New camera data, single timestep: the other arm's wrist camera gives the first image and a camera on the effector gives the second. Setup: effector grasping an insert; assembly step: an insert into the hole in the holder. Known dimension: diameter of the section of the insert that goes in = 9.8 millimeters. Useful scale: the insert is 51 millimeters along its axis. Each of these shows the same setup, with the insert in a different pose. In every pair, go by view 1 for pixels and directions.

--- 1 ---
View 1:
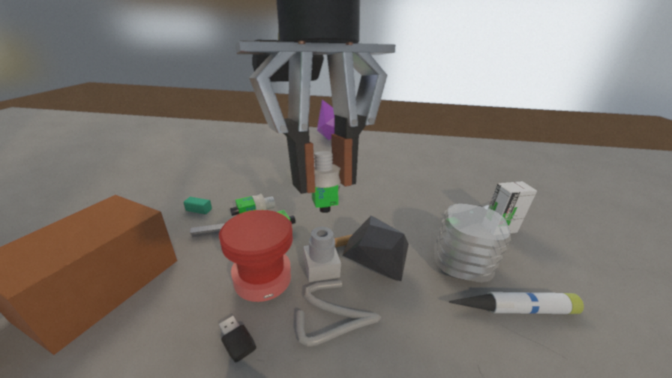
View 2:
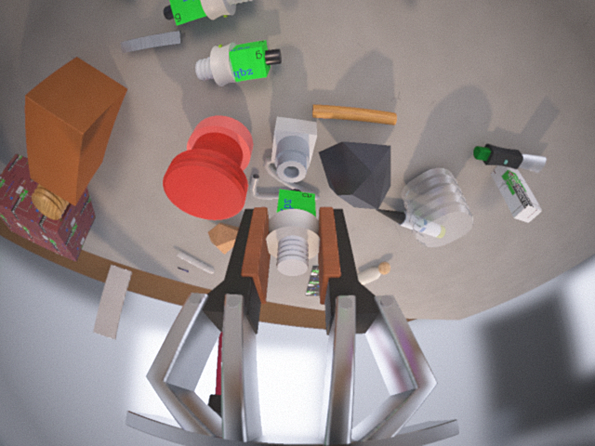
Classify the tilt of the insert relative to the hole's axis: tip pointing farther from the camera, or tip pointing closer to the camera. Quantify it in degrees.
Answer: 9° closer
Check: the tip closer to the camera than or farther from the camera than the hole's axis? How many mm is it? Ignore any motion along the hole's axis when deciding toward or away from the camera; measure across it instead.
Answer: 3.4 mm farther

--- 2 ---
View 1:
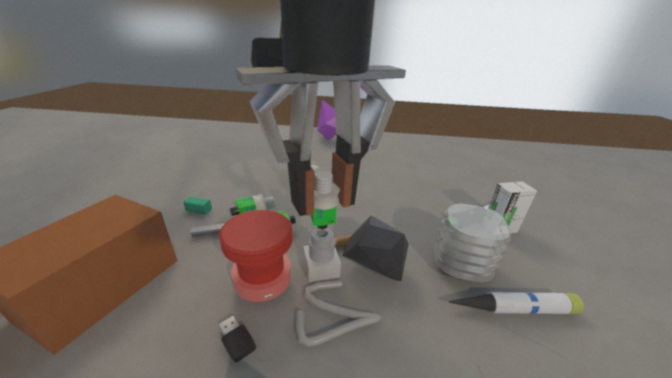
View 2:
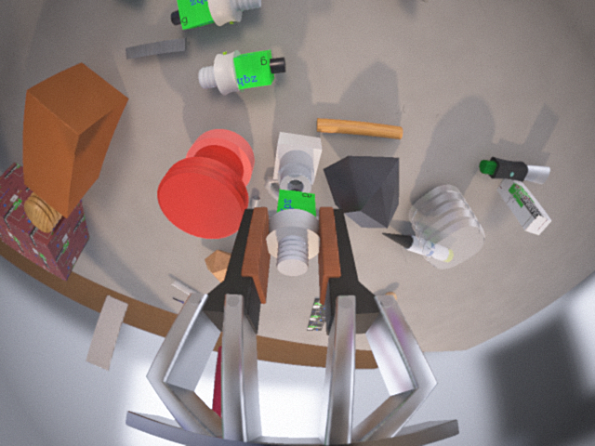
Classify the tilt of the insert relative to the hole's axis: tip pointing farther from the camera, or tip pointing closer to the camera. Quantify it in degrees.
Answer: 0°
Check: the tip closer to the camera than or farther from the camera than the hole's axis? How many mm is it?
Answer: 0.0 mm

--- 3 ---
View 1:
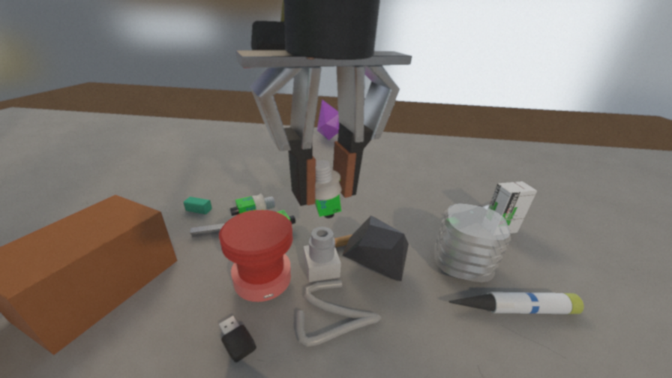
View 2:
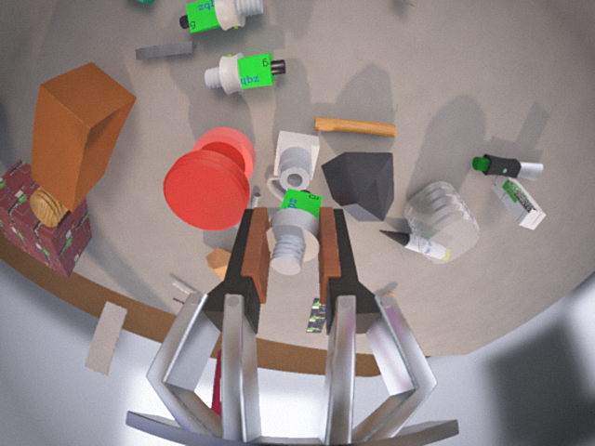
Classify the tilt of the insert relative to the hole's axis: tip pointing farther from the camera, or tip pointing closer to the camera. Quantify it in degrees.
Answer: 5° farther
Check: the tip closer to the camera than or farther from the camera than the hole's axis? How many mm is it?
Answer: 3.3 mm farther

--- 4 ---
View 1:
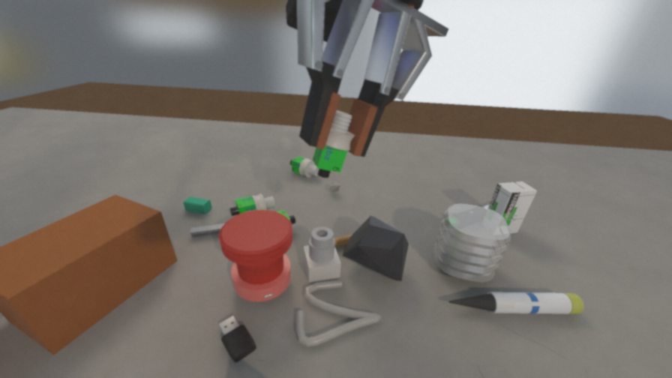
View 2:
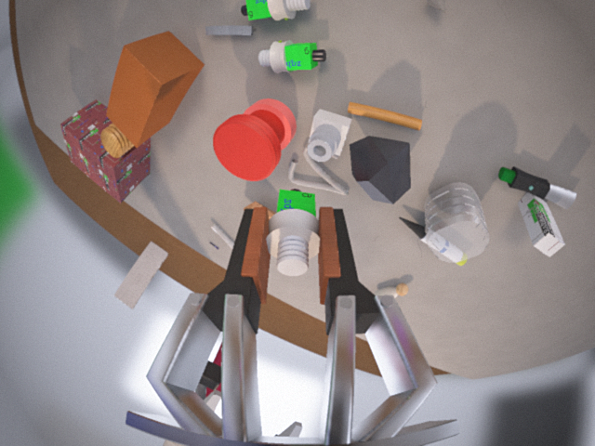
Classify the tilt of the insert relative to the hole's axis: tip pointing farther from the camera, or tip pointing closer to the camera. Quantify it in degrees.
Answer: 10° closer
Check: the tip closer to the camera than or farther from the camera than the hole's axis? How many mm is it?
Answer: 3.0 mm farther

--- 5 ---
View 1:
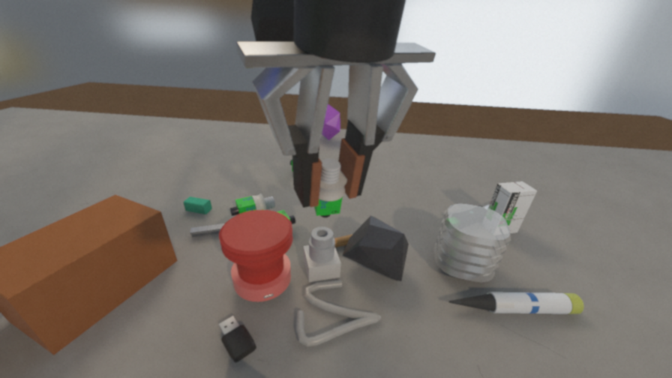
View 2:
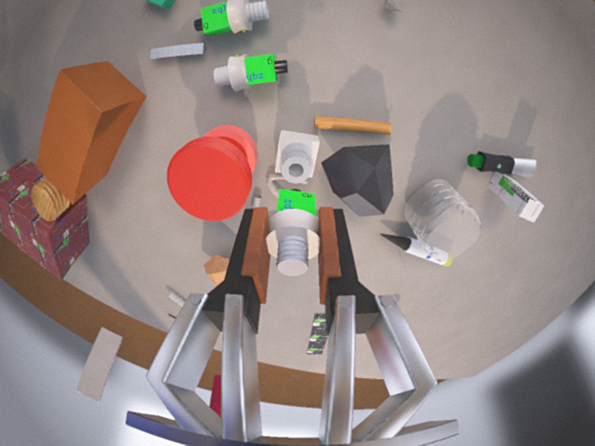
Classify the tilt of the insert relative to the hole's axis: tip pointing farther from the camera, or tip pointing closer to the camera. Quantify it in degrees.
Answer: 9° farther
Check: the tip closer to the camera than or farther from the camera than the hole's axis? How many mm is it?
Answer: 4.8 mm closer

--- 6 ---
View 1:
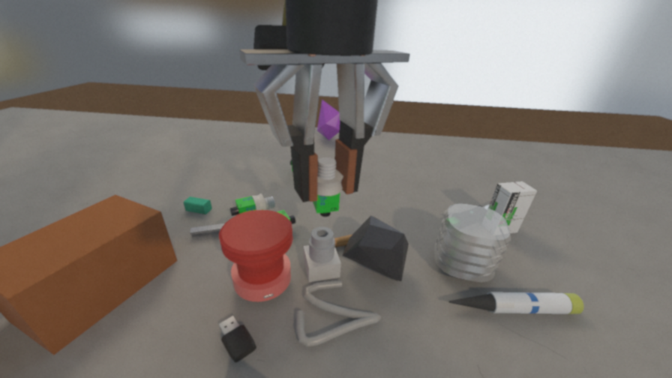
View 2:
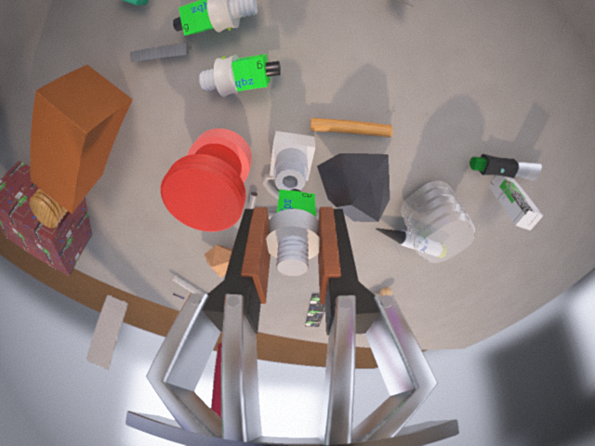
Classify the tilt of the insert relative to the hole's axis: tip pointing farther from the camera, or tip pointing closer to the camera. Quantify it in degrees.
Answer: 0°
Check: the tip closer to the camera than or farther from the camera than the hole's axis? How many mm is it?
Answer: 4.9 mm farther
